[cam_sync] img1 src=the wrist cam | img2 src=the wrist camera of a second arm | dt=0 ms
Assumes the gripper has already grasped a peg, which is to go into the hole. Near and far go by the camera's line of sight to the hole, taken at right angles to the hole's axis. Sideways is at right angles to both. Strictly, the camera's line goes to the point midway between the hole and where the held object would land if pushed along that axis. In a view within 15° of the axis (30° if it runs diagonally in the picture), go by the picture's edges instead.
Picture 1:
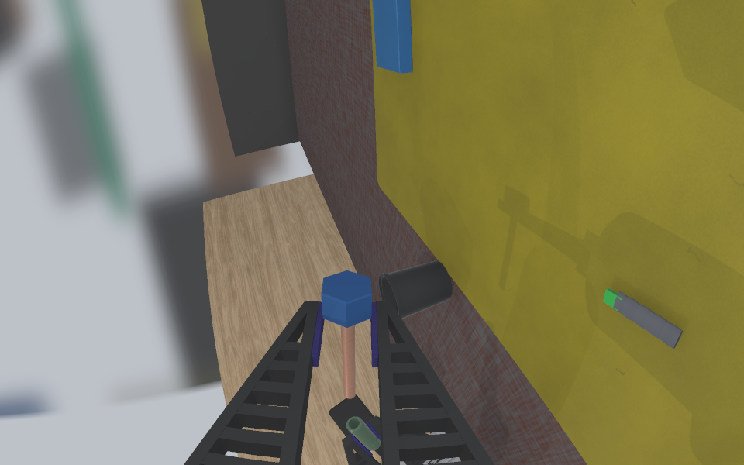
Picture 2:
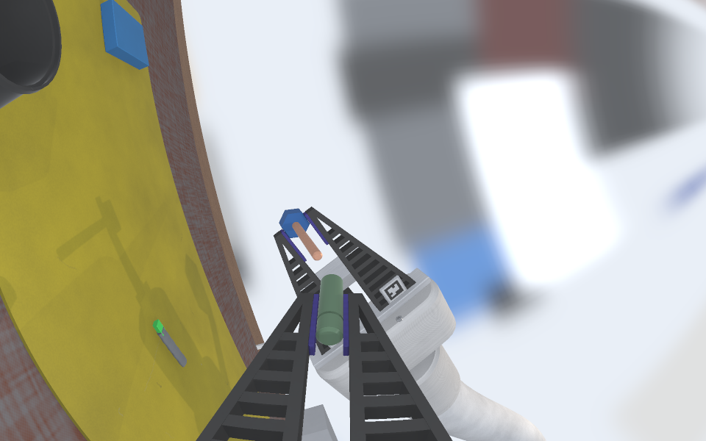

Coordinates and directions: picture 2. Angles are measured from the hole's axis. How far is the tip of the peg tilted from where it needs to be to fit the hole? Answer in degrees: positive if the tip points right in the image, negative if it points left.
+19°

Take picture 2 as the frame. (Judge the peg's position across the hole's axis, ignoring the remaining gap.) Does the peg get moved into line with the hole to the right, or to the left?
right

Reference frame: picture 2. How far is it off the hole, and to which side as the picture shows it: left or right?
6.9 mm to the left

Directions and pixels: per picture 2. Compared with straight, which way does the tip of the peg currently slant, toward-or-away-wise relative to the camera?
Toward the camera

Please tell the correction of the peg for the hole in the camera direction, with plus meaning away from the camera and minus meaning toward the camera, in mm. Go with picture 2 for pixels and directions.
-7.8 mm
